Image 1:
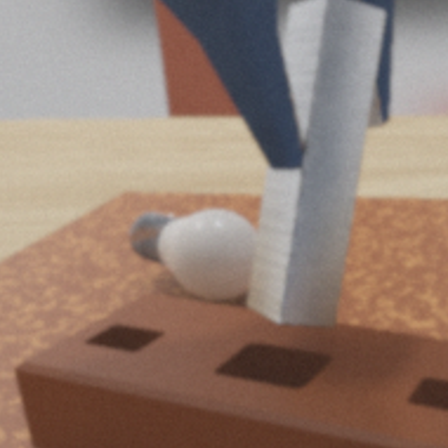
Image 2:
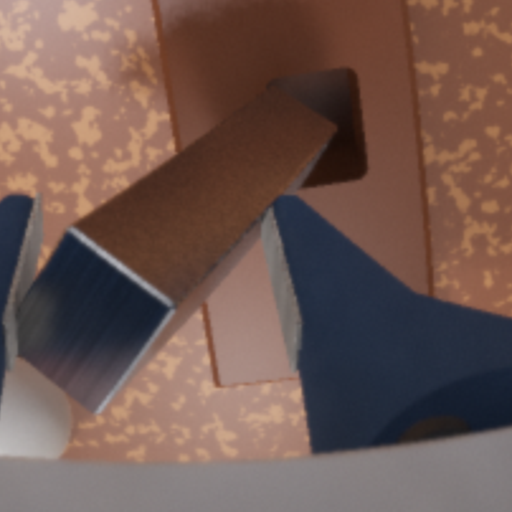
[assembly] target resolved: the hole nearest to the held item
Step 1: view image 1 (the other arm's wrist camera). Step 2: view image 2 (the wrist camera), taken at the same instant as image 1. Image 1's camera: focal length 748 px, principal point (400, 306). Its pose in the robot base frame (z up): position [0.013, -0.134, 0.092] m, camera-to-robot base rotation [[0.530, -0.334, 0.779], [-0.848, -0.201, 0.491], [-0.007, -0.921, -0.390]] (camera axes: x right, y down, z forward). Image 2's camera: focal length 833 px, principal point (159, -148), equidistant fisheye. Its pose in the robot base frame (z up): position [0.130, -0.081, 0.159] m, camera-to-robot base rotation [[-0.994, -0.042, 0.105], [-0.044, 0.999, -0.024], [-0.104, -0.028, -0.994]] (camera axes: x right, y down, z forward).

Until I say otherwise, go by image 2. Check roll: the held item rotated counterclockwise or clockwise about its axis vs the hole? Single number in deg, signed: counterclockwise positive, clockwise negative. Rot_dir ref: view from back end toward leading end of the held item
-38
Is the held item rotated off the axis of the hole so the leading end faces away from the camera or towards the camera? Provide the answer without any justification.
Away
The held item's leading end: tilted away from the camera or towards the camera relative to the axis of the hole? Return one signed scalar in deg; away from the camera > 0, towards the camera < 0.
5
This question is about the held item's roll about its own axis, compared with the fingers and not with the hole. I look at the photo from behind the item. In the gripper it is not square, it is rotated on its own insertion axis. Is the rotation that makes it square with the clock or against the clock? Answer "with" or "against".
against
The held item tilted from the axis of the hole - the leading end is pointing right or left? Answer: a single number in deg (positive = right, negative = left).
18
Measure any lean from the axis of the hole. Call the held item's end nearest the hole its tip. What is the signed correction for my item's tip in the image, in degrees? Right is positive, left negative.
-18°
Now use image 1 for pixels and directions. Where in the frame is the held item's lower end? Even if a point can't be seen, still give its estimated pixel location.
(290, 317)
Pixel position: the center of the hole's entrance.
(274, 364)
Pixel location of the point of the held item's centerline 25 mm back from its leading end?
(308, 199)
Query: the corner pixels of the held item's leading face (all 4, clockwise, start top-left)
(245, 307), (300, 311), (337, 328), (279, 324)
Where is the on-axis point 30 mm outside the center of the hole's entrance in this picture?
(263, 224)
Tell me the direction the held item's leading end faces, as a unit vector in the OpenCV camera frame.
[-0.16, 0.98, 0.12]
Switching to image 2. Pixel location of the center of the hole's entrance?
(317, 130)
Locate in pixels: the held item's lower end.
(278, 148)
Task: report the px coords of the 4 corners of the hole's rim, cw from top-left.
(263, 79), (356, 65), (369, 178), (279, 192)
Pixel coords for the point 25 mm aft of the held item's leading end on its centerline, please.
(223, 200)
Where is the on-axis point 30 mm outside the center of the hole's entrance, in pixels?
(335, 194)
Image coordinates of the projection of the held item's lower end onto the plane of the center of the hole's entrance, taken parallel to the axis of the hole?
(276, 134)
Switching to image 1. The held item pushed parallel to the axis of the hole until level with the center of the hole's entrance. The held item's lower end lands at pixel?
(292, 350)
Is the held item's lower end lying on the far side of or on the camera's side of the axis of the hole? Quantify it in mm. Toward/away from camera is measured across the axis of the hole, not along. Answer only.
5.9 mm to the far side
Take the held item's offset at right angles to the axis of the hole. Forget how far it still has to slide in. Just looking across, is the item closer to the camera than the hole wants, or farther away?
farther away
